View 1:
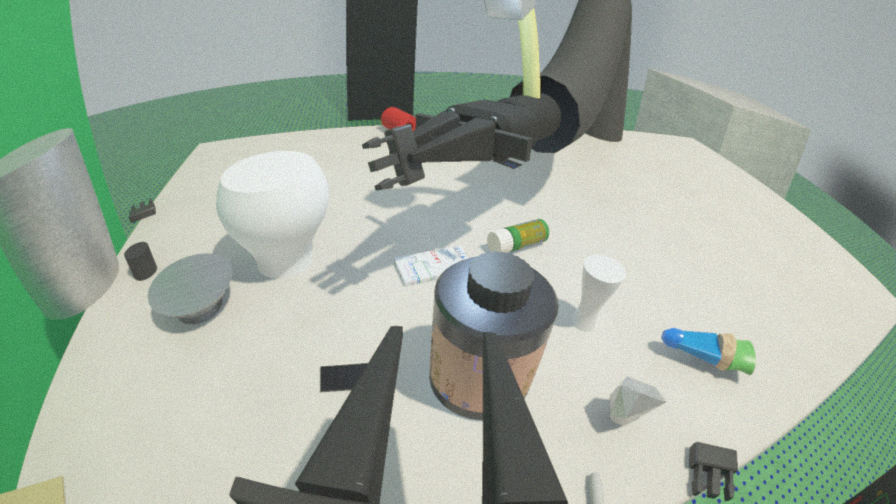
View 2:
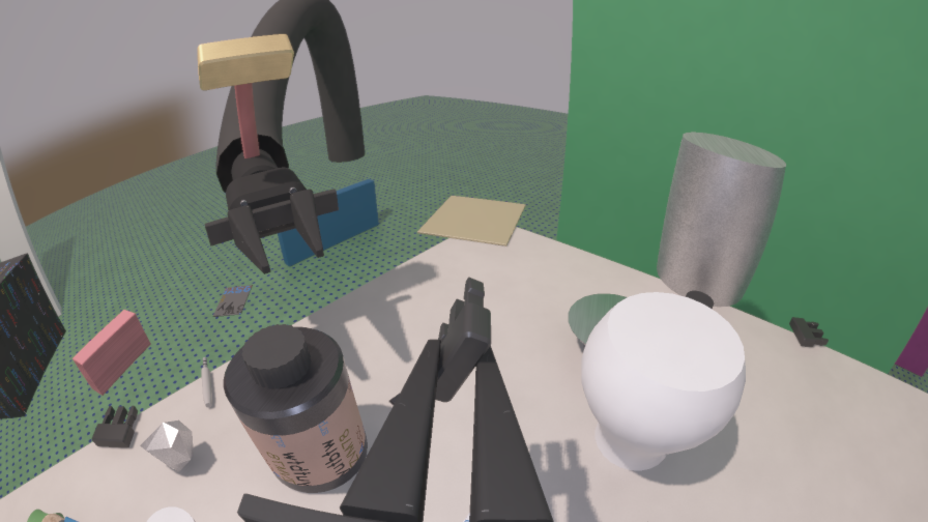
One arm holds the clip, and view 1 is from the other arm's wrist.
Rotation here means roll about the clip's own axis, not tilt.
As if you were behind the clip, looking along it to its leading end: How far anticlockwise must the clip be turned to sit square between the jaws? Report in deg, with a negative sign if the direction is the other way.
21

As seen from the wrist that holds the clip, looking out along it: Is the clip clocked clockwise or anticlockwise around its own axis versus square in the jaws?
clockwise

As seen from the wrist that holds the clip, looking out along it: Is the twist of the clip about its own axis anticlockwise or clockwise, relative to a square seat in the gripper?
clockwise

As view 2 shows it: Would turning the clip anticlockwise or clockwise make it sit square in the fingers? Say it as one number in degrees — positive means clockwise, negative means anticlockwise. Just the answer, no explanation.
-21
